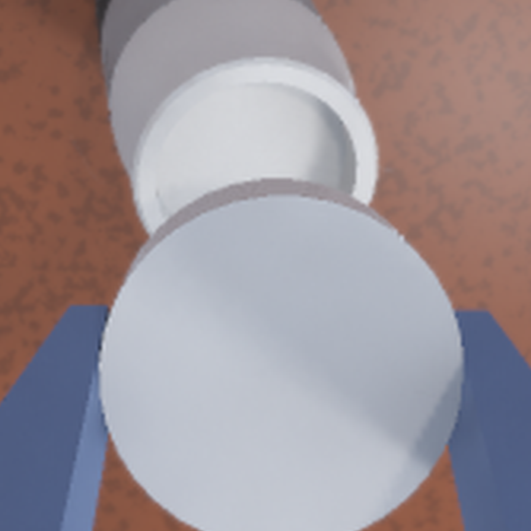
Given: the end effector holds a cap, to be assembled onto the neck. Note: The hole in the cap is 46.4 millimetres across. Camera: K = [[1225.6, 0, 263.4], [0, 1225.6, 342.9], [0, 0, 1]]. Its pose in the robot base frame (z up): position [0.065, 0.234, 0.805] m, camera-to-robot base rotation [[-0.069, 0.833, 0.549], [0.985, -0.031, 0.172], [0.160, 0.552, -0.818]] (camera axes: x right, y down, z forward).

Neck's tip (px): (257, 178)
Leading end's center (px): (275, 340)
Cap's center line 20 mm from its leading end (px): (281, 374)
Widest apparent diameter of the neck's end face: 239 px
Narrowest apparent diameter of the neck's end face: 212 px
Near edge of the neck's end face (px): (222, 71)
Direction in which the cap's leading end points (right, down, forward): [-0.03, -0.24, 0.97]
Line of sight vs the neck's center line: 28°
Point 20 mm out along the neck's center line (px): (275, 231)
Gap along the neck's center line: 44 mm
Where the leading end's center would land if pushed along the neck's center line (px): (235, 208)
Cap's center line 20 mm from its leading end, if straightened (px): (299, 418)

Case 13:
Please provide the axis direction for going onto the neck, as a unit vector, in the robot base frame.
[0.00, 0.00, -1.00]

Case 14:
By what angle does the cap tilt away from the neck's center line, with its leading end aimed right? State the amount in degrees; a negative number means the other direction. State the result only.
1

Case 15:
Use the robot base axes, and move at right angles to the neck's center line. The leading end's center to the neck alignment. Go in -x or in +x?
-x

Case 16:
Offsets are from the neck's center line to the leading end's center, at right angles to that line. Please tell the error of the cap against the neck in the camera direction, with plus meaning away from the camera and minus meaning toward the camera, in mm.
+4 mm

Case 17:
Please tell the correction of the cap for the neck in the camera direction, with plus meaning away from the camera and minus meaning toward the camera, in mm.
-4 mm

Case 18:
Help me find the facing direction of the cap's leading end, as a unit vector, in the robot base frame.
[0.34, 0.14, -0.93]

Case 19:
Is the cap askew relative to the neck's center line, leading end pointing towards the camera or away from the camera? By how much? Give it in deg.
Away, 21°
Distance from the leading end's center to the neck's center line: 7 mm
